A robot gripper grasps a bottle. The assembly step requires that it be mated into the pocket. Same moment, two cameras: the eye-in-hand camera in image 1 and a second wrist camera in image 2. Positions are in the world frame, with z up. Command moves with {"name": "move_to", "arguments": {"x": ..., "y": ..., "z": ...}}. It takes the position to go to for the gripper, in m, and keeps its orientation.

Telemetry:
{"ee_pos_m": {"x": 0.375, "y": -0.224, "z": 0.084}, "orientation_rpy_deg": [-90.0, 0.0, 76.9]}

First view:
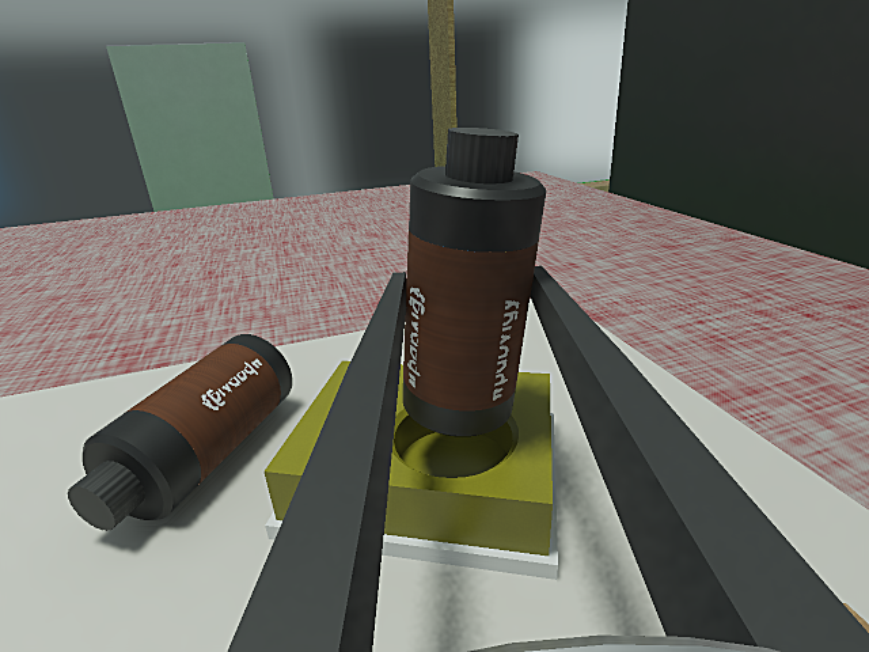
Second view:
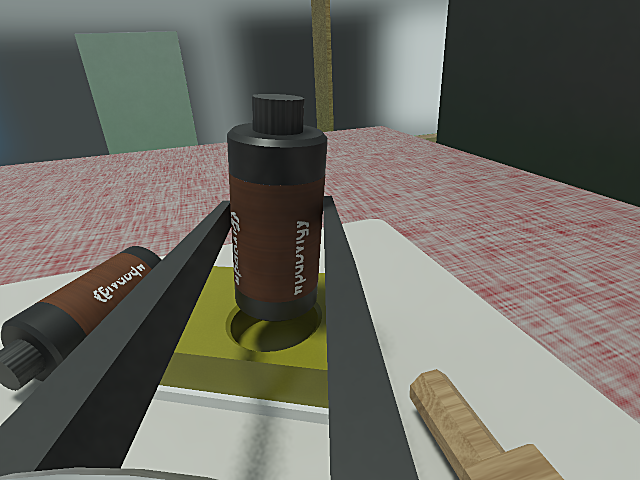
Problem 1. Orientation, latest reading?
[-90.0, 0.0, 76.9]

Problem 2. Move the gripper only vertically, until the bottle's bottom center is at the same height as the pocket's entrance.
{"name": "move_to", "arguments": {"x": 0.375, "y": -0.224, "z": 0.075}}

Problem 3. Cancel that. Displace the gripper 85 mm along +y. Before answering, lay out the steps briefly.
Now at {"x": 0.375, "y": -0.224, "z": 0.084}
Move by {"x": 0.000, "y": 0.085, "z": 0.000}
x: 0.375 + 0.000 = 0.375
y: -0.224 + 0.085 = -0.139
z: 0.084 + 0.000 = 0.084
Final answer: {"name": "move_to", "arguments": {"x": 0.375, "y": -0.139, "z": 0.084}}
